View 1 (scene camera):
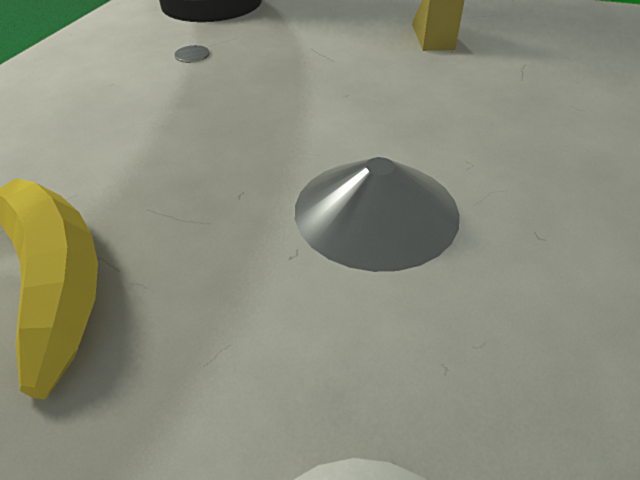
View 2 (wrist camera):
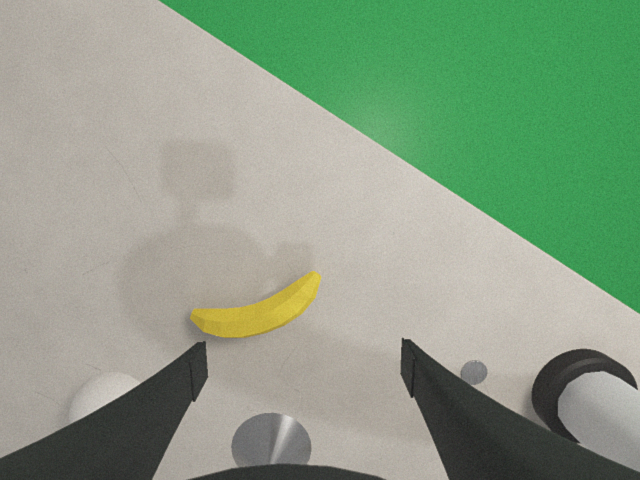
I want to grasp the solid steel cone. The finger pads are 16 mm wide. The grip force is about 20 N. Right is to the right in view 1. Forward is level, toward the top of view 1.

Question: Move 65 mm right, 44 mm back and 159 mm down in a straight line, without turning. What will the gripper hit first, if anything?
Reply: The banana
